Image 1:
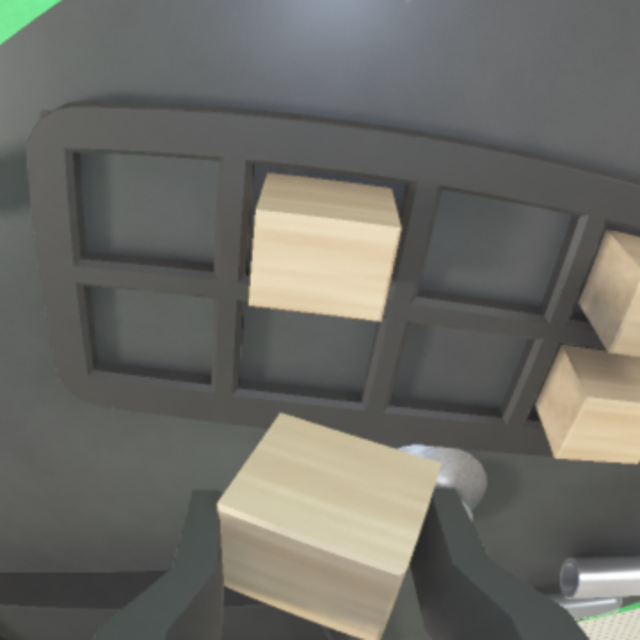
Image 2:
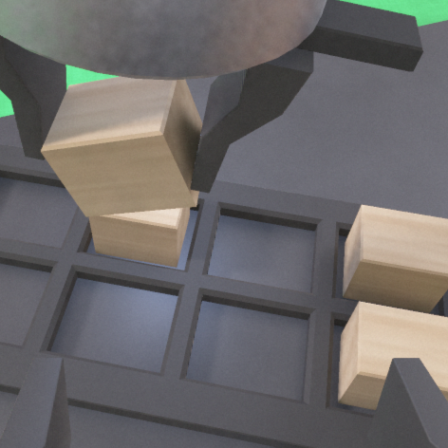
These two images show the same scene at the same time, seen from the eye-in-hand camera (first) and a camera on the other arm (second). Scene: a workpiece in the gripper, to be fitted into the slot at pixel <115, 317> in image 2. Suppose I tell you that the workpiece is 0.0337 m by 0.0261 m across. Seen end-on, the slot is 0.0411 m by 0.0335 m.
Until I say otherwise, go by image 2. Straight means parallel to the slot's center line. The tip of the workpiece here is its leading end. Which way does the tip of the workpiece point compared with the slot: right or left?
Right

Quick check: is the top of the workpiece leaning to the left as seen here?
Yes.

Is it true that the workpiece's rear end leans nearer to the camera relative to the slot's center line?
No

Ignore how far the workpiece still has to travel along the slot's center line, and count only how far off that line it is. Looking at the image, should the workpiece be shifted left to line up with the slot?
Yes

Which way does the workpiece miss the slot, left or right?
right

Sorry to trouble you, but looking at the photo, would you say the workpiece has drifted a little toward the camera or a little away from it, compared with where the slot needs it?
away

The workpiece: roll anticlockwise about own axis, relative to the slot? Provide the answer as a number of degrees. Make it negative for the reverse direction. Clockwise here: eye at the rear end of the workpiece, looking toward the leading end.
+3

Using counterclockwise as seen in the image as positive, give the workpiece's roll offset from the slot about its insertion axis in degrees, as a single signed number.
3

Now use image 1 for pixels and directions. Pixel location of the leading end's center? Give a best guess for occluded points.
(352, 480)

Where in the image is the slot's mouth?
(305, 358)

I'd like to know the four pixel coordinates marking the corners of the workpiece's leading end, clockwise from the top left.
(285, 414), (437, 462), (413, 538), (280, 493)

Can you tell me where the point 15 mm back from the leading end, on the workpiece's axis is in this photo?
(327, 531)

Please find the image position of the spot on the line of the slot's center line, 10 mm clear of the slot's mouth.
(304, 379)

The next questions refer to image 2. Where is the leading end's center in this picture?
(149, 179)

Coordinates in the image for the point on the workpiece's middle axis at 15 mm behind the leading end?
(129, 142)

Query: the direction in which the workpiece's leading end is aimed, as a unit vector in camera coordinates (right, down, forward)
[0.29, 0.62, 0.73]

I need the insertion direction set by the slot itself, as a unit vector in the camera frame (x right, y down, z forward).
[-0.04, 0.59, 0.81]

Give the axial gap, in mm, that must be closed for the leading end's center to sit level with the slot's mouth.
61.7 mm

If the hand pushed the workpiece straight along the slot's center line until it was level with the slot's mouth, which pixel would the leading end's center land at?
(154, 284)

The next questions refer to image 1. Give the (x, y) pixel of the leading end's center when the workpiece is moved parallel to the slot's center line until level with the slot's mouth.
(349, 319)

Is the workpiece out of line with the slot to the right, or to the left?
right

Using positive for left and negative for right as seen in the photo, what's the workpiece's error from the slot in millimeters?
-12.7 mm
